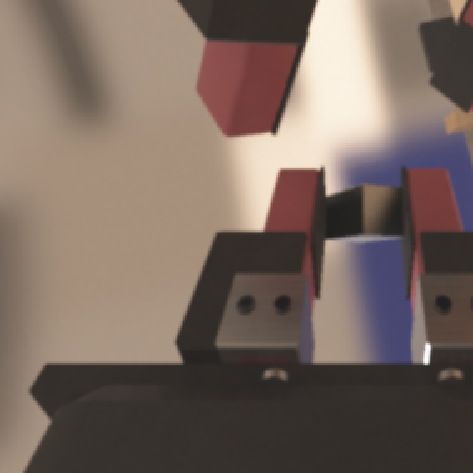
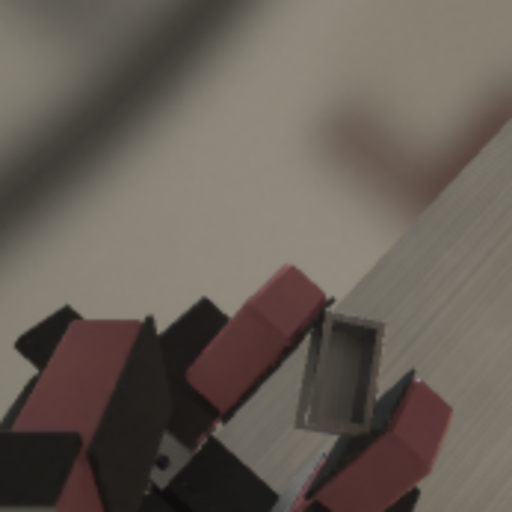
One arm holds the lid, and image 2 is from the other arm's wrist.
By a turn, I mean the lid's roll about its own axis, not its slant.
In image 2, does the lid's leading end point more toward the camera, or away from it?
Toward
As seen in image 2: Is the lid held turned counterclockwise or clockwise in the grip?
Counterclockwise
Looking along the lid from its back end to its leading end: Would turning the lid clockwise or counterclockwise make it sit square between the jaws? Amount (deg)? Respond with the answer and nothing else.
Counterclockwise, 31 deg
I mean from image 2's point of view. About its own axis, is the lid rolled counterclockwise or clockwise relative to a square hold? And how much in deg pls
Counterclockwise, 31 deg
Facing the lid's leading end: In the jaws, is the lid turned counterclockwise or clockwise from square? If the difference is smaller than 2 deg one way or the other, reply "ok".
Counterclockwise
